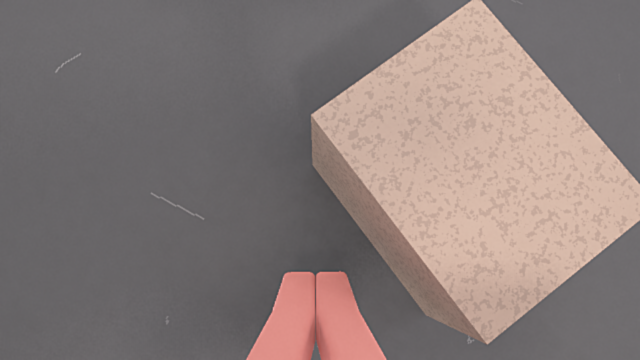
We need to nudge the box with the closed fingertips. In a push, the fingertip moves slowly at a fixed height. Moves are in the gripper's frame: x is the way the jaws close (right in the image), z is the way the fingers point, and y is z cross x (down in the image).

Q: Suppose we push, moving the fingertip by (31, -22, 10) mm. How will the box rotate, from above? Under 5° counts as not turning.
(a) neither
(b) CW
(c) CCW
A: a
